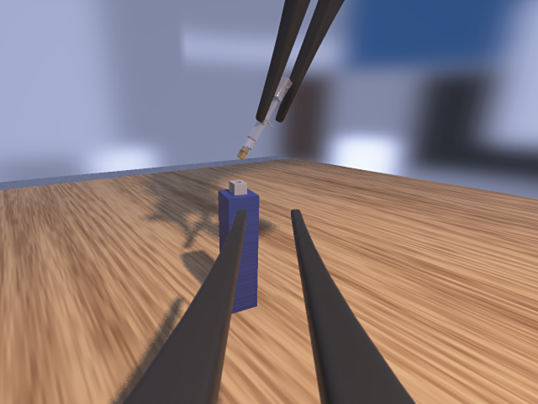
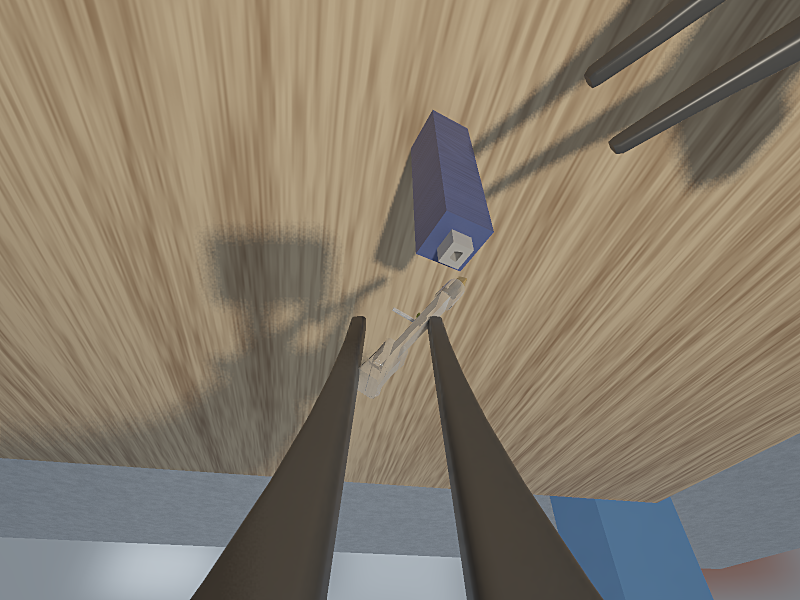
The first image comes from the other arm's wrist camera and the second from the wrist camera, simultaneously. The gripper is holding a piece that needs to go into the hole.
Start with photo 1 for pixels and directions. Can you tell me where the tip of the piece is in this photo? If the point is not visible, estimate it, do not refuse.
(240, 158)
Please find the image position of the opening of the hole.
(238, 182)
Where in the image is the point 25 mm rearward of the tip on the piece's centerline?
(260, 125)
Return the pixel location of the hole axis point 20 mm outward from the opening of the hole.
(237, 151)
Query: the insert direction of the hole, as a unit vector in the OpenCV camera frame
[-0.03, 0.95, 0.30]
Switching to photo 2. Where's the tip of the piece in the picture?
(461, 281)
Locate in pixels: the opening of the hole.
(455, 256)
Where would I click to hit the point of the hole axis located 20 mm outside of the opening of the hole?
(461, 294)
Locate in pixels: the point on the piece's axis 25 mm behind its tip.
(428, 316)
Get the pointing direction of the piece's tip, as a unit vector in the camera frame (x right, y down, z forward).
[0.51, -0.46, 0.73]
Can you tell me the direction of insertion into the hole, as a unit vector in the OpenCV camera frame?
[0.00, -0.74, 0.67]
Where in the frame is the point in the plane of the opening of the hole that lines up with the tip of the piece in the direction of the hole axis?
(456, 251)
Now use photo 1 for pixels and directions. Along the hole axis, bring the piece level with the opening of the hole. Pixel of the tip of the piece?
(240, 182)
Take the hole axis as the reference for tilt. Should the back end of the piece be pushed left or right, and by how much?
Left, 31°
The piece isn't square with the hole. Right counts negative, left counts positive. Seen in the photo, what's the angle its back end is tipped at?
-31°
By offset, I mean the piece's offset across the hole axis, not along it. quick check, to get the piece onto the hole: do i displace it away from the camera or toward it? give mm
away from the camera, 1.6 mm
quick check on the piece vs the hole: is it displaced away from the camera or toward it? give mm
toward the camera, 1.6 mm
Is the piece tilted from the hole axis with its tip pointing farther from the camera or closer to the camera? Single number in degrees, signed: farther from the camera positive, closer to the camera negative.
-15
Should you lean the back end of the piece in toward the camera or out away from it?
toward
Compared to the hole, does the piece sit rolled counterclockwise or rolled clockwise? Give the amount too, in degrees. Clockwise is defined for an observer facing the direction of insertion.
17° counterclockwise
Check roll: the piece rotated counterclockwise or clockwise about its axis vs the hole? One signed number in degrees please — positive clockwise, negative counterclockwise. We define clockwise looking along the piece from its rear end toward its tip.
-17
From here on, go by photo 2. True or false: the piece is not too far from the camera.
True
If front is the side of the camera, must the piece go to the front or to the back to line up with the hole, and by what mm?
To the back, 2.1 mm.
